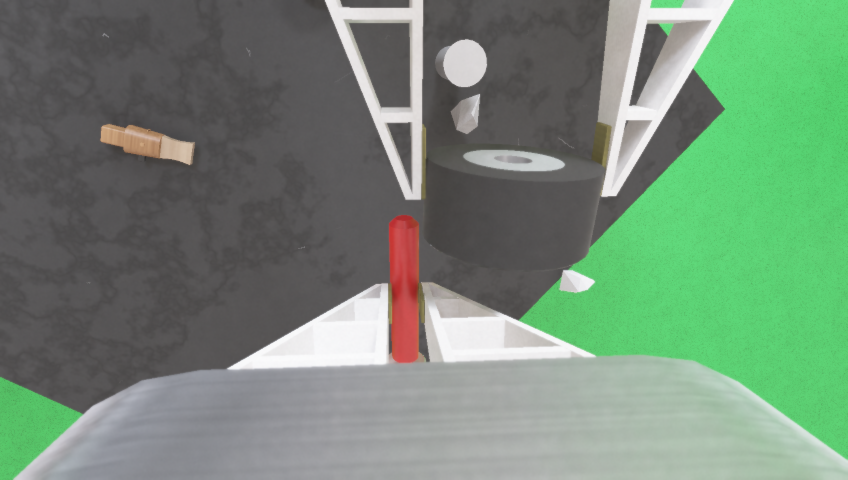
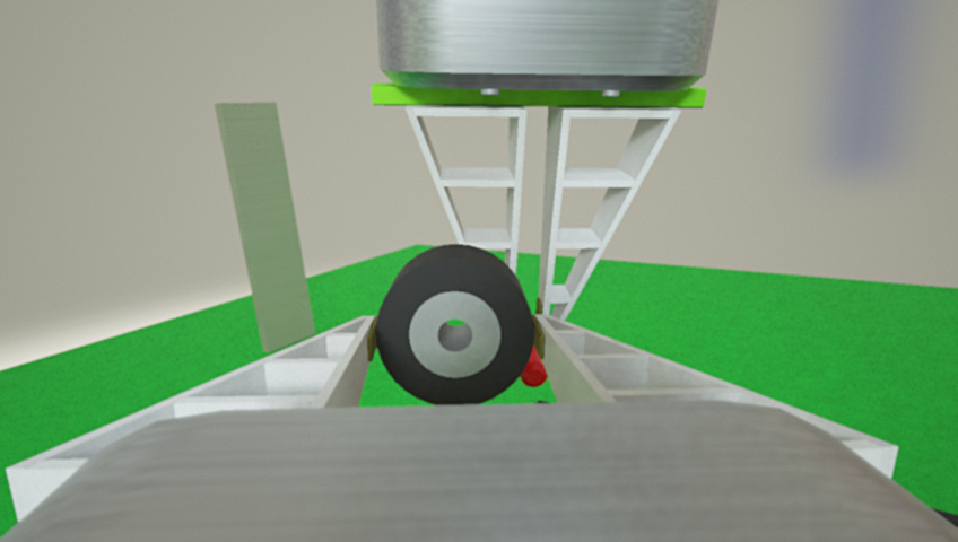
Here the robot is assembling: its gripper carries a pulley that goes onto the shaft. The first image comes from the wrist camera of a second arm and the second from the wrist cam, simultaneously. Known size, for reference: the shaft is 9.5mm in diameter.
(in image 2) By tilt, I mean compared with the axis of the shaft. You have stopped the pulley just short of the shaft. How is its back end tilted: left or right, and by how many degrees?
Left, 2.8°
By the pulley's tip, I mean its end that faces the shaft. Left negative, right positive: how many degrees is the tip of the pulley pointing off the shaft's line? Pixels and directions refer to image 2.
2.8°
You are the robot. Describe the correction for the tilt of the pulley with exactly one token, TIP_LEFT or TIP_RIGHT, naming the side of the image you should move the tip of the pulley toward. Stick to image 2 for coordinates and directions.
TIP_LEFT
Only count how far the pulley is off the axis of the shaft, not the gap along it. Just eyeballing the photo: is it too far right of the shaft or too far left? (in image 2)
It's too far left.
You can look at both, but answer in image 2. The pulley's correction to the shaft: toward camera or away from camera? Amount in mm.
Away from camera, 30.0 mm.
